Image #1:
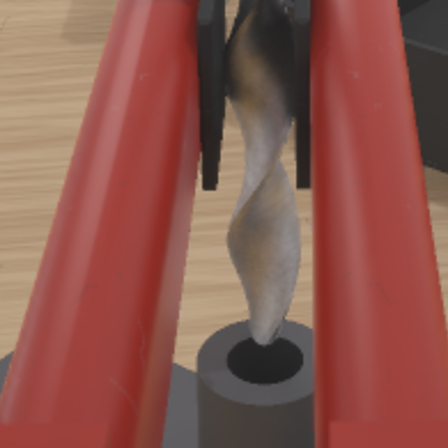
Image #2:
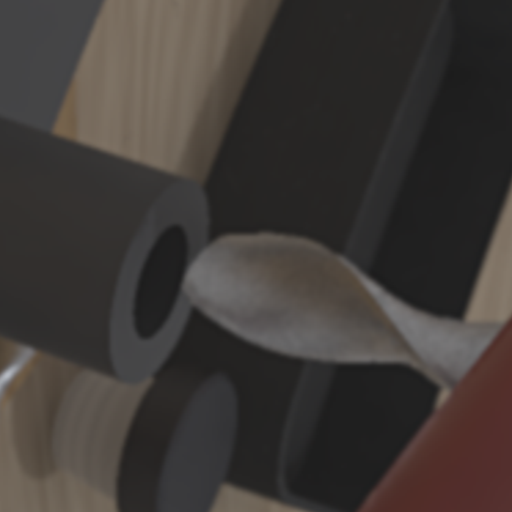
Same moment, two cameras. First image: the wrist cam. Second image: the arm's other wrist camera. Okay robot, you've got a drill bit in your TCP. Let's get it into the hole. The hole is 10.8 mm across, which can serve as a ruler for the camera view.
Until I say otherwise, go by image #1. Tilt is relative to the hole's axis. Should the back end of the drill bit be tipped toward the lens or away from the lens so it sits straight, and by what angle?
Away from the lens, 3°
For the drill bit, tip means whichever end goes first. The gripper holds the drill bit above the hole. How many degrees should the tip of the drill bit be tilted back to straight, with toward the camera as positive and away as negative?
+3°
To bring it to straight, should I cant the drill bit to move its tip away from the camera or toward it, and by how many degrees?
Tip toward the camera, 3°
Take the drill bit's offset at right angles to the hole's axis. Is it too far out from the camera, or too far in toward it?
Too far out from the camera, 5 mm.
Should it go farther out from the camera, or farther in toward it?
Farther in toward the camera, 5 mm.
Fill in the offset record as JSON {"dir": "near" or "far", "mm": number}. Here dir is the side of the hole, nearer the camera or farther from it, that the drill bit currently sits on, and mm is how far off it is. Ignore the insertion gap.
{"dir": "far", "mm": 5}
